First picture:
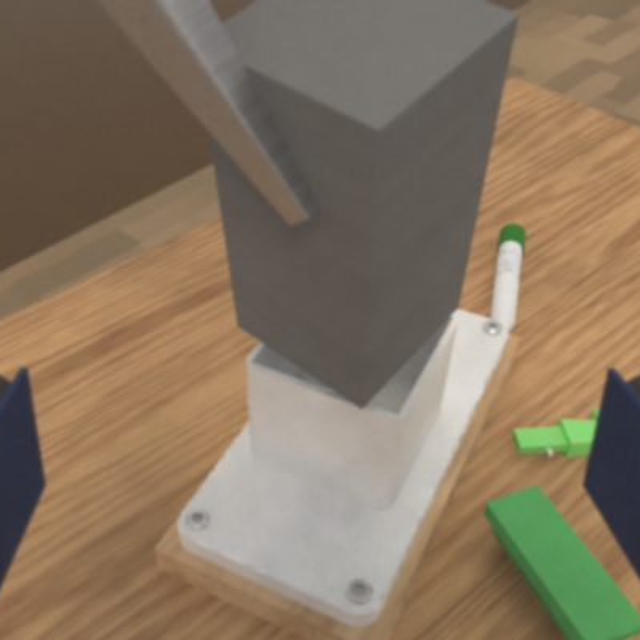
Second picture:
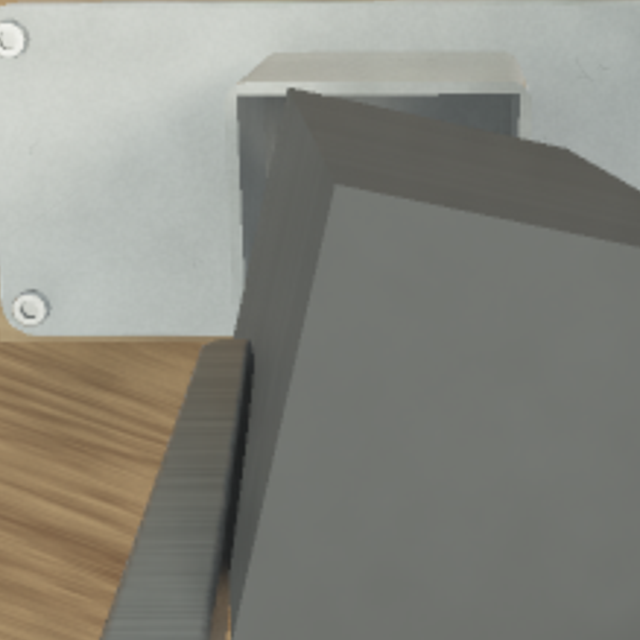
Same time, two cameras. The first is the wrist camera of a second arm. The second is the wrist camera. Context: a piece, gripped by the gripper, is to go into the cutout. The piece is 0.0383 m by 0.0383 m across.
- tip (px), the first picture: (348, 317)
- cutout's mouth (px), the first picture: (355, 339)
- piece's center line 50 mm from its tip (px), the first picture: (353, 150)
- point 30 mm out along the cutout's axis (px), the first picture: (362, 240)
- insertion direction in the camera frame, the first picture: [0.01, 0.70, 0.71]
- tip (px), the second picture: (397, 256)
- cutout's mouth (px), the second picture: (380, 231)
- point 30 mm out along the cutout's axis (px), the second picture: (366, 293)
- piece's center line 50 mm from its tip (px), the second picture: (461, 368)
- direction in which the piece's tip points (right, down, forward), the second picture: [-0.17, -0.19, 0.97]
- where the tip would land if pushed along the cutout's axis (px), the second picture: (400, 240)
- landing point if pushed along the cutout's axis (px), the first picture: (346, 344)

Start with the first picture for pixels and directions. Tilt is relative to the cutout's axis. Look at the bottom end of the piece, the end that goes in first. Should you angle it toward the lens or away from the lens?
toward

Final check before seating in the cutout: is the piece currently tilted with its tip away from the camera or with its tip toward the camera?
It is tilted with its tip 10° away from the camera.

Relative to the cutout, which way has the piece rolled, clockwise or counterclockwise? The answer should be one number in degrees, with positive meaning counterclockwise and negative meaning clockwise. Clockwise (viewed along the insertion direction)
-14

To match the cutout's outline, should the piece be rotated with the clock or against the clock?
against

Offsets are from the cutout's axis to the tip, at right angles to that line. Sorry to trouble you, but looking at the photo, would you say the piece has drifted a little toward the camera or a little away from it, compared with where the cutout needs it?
toward

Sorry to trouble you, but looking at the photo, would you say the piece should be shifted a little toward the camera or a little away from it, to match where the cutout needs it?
away

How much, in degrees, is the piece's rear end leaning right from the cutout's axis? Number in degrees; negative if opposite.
-1

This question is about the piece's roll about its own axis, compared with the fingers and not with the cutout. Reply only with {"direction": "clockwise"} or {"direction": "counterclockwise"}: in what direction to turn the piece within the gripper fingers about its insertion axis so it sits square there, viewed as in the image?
{"direction": "counterclockwise"}

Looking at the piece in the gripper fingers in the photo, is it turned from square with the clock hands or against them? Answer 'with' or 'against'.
with

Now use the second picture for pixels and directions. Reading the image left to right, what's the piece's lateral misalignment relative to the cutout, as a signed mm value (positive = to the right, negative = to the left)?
+2.8 mm

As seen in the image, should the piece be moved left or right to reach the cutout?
Left

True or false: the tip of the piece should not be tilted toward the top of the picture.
False

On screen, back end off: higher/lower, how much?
Higher, 2°

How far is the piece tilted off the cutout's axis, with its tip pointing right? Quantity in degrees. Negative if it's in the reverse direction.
-10

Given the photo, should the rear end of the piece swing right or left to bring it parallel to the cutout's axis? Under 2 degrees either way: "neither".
left
